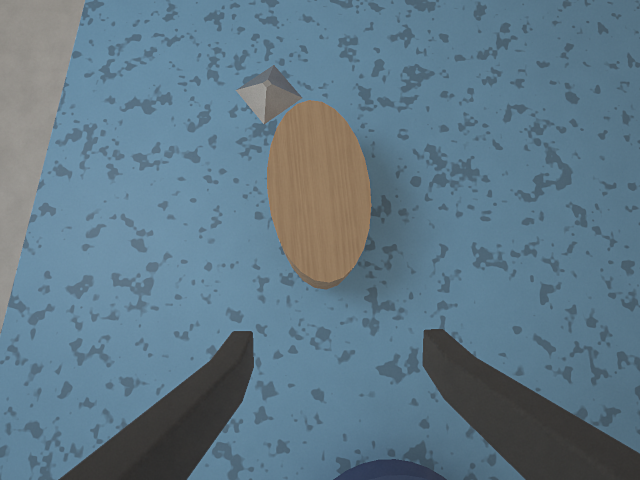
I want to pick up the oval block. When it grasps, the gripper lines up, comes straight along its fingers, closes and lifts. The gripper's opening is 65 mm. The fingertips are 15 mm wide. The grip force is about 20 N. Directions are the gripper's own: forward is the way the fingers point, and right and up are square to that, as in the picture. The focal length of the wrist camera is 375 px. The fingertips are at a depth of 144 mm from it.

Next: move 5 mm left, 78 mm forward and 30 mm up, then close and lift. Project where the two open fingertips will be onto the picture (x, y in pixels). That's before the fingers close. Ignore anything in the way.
(265, 243) and (377, 243)

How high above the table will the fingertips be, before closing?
34 mm

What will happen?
It's held firmly, and lifts cleanly.
